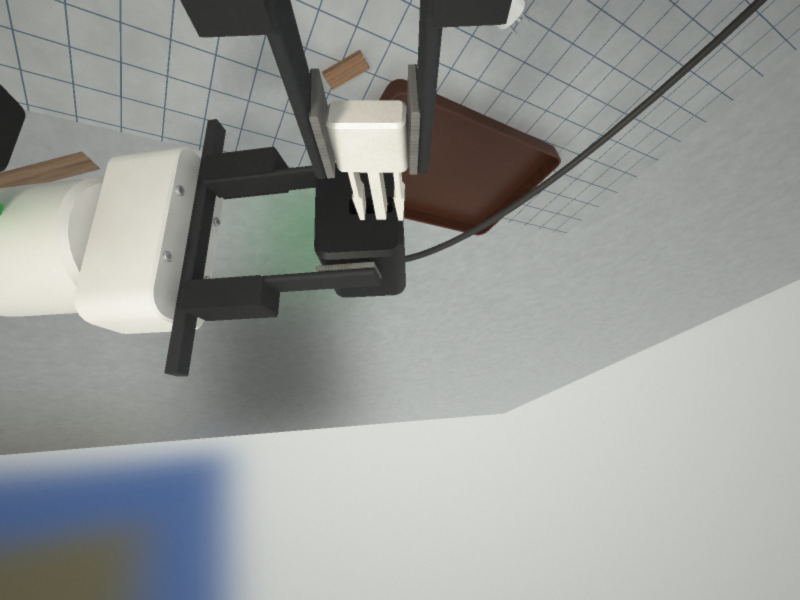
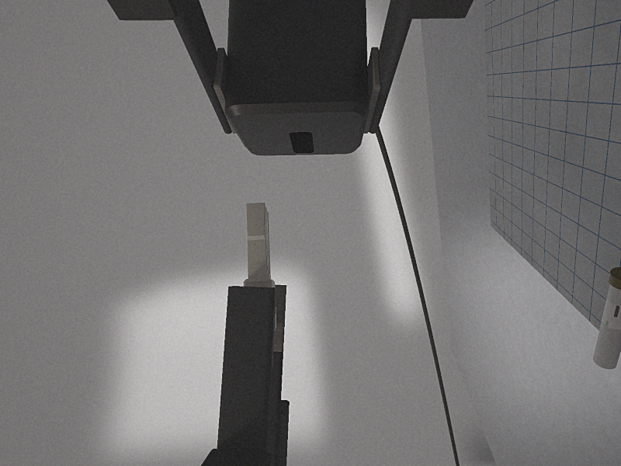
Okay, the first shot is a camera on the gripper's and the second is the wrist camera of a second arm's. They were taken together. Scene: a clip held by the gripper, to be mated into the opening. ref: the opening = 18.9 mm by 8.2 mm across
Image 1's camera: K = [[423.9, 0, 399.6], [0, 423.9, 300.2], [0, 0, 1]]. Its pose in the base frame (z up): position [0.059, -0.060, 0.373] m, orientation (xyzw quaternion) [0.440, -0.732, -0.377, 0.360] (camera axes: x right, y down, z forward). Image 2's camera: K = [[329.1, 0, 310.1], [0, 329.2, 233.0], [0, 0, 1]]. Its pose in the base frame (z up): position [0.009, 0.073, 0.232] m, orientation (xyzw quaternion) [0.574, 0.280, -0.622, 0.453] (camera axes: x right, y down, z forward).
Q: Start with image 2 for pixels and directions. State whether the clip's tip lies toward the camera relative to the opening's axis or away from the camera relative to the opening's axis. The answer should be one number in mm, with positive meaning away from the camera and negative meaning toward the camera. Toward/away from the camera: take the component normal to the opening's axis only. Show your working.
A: Image 2: tip at (257, 208), opening at (302, 143)
Image 1: tip at (382, 212), opening at (370, 205)
Let g be the gap along the axis, d the offset away from image 2's camera, and s the offset to the right in image 2
s ≈ -16.6 mm
In image 2 it looks 24.4 mm out along the axis: 0.92 g + 0.4 d + 0.03 s = 24.4
In image 1 it looks 3.6 mm across the axis (right is positive): 0.96 d + 0.27 s = 3.6
Solving: g = 23.4 mm, d = 8.4 mm
Answer: +8.4

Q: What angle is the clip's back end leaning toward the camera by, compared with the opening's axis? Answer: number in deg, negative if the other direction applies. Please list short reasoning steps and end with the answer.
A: If it were straight, the clip would be seen about 78° from end-on
It's seen about 75° from end-on
Its back end leans 78 - 75 = 3° toward the camera, so its tip points away from the camera
Answer: +3

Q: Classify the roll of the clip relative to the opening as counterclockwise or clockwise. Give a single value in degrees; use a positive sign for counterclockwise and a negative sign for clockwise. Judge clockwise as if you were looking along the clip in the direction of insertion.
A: -6

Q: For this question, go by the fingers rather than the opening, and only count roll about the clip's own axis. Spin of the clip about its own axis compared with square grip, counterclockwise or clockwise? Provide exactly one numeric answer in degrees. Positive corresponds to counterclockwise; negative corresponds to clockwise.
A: -6

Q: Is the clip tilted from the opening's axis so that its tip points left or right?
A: left

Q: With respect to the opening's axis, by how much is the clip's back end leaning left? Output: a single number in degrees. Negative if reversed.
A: -3

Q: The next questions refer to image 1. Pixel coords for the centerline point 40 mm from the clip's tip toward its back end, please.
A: (368, 129)

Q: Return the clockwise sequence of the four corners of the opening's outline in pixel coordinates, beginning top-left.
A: (349, 198), (392, 196), (393, 212), (349, 214)

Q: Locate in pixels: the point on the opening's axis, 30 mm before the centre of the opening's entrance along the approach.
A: (363, 161)

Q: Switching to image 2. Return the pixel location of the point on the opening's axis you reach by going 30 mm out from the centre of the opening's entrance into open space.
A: (302, 222)

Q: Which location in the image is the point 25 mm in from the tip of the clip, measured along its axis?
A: (259, 273)

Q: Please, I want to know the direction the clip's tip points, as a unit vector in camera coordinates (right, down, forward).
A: [-0.06, -0.98, 0.17]

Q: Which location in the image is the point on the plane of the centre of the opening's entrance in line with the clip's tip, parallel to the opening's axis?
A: (259, 150)

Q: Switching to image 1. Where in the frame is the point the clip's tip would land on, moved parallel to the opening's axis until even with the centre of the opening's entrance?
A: (385, 241)
